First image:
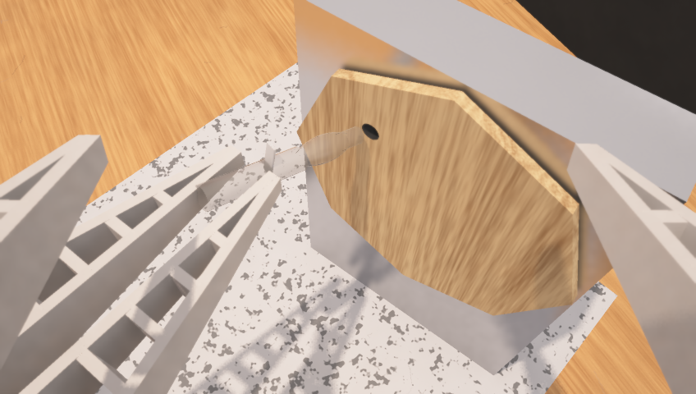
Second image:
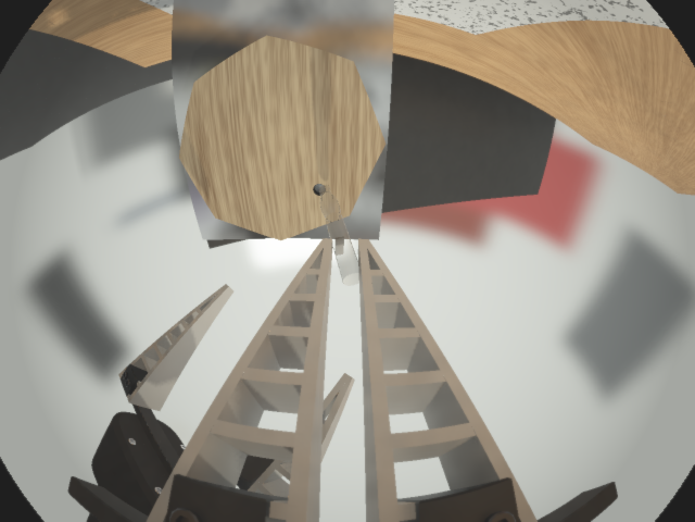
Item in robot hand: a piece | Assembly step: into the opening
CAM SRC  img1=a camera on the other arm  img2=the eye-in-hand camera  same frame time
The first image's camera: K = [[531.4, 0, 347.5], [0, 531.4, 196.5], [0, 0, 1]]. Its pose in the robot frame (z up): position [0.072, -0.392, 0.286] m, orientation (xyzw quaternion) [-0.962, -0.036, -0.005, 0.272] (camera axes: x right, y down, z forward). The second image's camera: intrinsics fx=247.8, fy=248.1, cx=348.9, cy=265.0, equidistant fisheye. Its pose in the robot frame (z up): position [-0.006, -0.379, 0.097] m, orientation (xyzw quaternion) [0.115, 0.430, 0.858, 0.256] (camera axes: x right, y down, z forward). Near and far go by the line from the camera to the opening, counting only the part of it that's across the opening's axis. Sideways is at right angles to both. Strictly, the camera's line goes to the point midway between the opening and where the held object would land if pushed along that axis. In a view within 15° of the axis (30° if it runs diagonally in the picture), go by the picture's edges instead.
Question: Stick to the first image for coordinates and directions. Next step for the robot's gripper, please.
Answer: Swing the piece's back end 19° right and 9° away from the camera, pivoting on its tip. Shift the piece 2 mm right and 2 mm towards the camera. Then slide it straight in.
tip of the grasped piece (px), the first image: (358, 134)
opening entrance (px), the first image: (370, 131)
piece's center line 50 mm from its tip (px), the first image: (231, 186)
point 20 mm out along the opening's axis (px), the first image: (334, 170)
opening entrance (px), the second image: (319, 189)
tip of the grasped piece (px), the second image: (324, 189)
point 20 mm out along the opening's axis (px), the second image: (315, 203)
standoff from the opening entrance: 3 mm
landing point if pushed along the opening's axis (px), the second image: (324, 187)
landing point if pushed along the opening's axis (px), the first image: (363, 129)
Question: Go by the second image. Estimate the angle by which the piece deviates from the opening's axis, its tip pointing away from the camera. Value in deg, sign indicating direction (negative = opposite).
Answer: -11
